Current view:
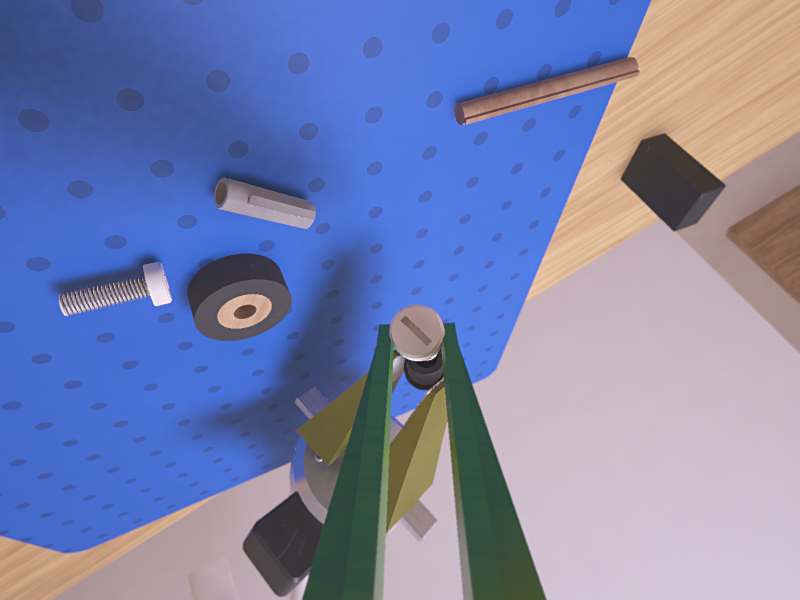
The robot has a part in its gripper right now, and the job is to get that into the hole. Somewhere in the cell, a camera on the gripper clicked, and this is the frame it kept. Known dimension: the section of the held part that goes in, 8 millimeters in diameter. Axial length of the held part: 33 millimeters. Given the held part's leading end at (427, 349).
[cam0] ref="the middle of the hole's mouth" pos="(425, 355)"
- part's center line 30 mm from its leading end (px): (417, 332)
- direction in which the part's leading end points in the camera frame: [0.14, 0.25, 0.96]
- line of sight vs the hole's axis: 14°
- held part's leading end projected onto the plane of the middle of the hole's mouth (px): (426, 359)
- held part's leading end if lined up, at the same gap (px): (426, 345)
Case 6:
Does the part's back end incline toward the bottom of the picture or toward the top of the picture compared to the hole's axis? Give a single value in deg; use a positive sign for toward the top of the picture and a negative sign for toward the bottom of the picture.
-5
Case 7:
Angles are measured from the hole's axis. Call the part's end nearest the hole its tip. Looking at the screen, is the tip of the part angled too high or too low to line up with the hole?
Too high
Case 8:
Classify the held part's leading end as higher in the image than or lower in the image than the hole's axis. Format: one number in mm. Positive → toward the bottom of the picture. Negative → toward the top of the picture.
1.3
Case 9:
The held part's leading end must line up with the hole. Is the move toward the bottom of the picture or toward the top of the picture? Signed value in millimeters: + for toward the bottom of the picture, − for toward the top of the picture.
-1.3
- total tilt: 8°
